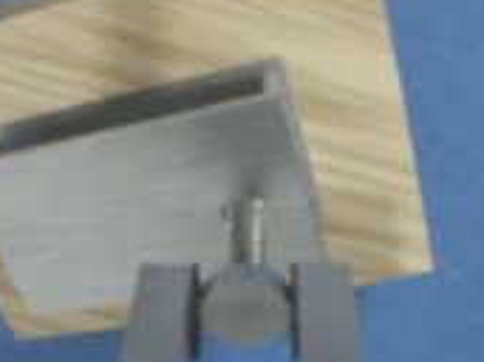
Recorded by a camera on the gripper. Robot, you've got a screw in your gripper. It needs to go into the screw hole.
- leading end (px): (249, 208)
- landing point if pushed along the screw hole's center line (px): (250, 205)
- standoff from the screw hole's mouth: 1 mm
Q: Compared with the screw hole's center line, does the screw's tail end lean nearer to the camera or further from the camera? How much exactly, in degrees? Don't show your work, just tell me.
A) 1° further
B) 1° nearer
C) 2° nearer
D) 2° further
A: D
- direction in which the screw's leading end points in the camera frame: [-0.02, -0.49, 0.87]
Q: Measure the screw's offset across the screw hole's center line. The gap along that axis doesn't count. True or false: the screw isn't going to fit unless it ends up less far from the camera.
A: False
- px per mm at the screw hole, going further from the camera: 3.3
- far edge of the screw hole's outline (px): (240, 228)
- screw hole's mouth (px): (241, 212)
